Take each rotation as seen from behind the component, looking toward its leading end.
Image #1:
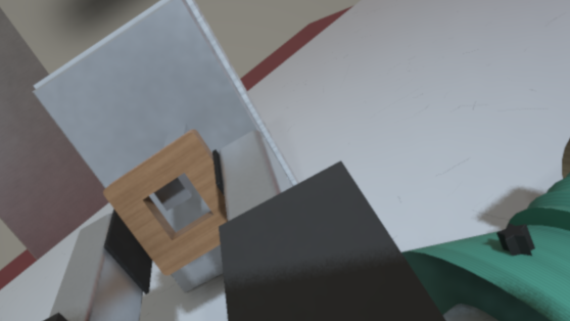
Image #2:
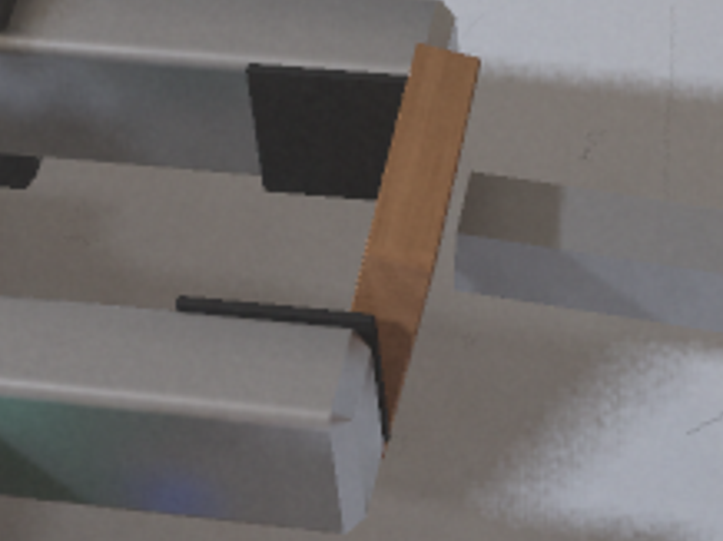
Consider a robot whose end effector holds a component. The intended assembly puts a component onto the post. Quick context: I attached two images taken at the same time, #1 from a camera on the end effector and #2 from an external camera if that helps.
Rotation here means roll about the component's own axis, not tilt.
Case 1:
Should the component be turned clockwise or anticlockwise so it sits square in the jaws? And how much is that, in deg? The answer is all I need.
3° clockwise
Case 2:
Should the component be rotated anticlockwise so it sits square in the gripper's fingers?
no
